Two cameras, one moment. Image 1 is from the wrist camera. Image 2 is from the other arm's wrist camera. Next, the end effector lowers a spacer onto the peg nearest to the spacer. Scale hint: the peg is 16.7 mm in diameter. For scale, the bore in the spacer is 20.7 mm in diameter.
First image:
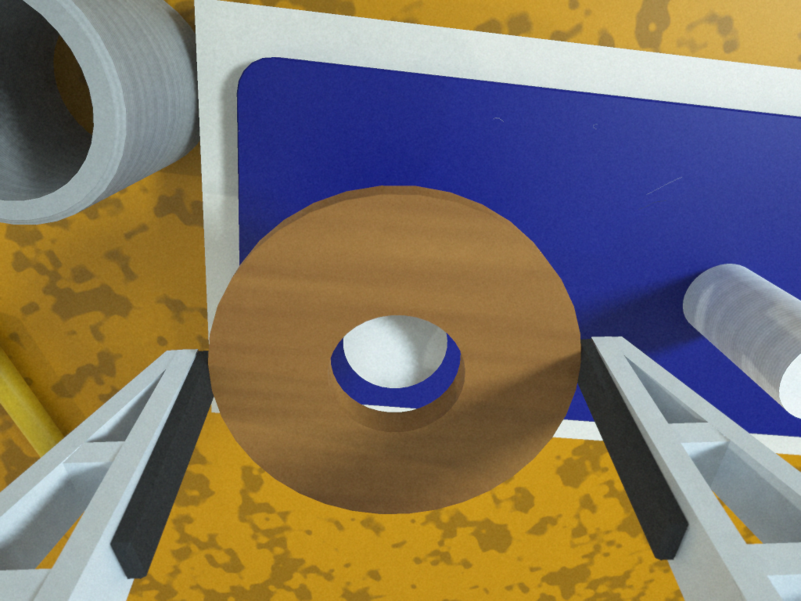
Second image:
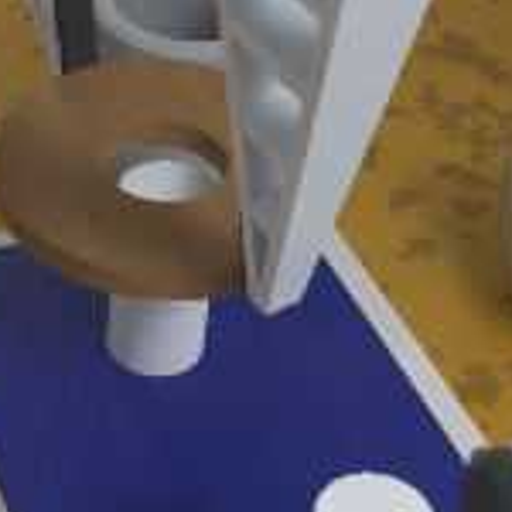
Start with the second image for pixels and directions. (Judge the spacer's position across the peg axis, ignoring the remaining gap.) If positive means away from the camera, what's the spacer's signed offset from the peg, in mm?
-0.8 mm
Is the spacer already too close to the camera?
Yes
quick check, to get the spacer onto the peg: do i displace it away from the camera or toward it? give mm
away from the camera, 0.8 mm
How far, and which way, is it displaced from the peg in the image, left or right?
1.3 mm left
